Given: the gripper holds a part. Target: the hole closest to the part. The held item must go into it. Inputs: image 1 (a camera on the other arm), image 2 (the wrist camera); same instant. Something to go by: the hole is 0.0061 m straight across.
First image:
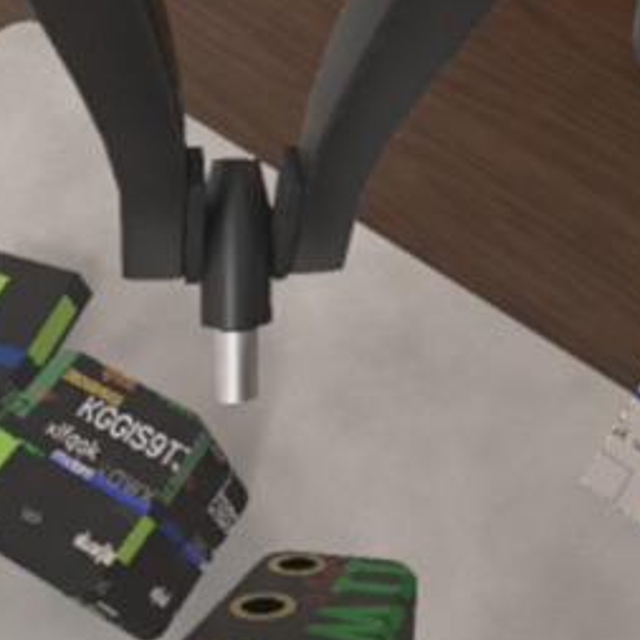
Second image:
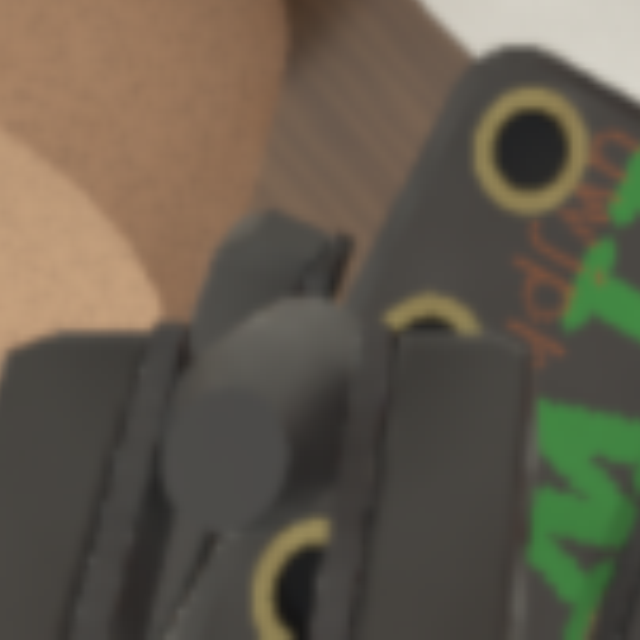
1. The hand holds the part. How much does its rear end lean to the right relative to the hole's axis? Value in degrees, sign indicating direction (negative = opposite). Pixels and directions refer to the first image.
-4
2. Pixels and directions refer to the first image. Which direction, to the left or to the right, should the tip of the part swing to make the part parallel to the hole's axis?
left
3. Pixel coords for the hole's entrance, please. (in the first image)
(263, 605)
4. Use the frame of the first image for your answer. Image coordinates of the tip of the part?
(236, 402)
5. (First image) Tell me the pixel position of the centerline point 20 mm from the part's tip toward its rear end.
(236, 255)
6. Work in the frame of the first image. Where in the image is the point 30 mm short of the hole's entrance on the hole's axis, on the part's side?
(278, 379)
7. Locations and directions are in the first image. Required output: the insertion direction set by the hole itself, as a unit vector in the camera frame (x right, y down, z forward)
[-0.05, 1.00, -0.08]
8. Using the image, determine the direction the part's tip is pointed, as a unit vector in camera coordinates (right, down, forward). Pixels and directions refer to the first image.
[-0.01, 1.00, 0.04]
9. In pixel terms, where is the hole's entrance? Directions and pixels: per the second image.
(427, 361)
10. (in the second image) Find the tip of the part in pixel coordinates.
(331, 360)
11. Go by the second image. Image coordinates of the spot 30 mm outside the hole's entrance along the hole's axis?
(411, 380)
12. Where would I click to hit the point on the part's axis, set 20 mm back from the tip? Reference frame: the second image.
(273, 414)
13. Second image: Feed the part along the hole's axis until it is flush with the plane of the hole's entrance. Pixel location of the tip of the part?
(357, 346)
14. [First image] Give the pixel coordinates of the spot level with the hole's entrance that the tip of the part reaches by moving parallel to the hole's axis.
(222, 606)
